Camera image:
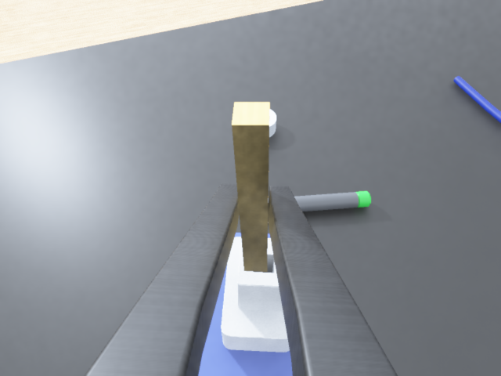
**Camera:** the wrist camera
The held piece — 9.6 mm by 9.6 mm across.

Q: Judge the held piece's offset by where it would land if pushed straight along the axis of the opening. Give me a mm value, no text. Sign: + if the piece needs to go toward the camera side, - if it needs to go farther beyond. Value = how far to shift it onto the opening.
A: -8.1
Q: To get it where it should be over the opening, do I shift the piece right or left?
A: right
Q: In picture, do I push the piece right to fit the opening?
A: Yes
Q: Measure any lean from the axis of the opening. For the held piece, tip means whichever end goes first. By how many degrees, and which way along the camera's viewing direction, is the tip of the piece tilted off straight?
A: 2° away from the camera
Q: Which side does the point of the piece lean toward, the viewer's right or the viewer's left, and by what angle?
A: The viewer's right, 2°
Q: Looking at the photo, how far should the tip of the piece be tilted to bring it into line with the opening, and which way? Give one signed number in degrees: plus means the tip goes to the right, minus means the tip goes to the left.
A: -2°
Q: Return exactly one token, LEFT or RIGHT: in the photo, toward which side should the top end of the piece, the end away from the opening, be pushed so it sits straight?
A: RIGHT
